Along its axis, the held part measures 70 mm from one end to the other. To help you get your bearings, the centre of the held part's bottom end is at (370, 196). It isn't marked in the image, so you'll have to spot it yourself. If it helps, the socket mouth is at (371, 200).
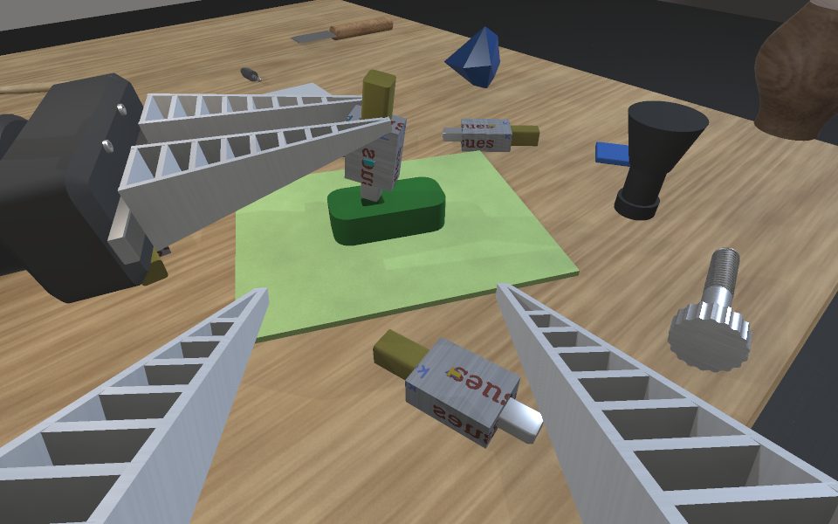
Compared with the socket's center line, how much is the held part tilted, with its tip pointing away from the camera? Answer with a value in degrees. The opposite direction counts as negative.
10

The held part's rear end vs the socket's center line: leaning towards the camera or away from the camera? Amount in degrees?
10° towards

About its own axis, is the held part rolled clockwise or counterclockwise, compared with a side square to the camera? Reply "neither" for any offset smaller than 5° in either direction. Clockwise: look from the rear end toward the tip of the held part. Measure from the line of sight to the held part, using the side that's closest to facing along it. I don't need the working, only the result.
clockwise

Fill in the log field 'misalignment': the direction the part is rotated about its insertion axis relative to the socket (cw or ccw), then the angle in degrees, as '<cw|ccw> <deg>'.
cw 31

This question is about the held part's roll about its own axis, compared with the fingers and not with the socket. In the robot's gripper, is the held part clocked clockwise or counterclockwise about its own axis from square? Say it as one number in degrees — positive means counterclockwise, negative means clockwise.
-31

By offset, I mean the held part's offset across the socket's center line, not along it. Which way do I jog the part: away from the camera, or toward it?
toward

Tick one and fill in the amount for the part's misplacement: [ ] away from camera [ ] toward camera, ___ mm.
Away from camera, 1.8 mm

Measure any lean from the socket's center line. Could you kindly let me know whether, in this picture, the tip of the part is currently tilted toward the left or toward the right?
The tip is tilted toward the left.

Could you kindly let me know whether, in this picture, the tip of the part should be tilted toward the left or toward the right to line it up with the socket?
The tip should be tilted toward the right.

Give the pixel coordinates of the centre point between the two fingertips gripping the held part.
(384, 112)

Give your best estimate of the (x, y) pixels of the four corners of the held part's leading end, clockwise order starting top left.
(365, 191), (379, 195), (376, 202), (361, 197)

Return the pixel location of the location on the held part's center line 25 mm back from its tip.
(373, 160)

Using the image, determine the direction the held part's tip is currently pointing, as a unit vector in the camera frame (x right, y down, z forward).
[-0.13, 0.64, 0.76]

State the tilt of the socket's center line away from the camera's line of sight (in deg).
57

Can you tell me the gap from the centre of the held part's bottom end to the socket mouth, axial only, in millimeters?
1.4

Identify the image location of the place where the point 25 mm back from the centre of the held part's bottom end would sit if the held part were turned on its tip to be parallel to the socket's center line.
(367, 155)

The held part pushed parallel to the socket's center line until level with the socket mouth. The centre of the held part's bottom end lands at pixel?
(371, 198)
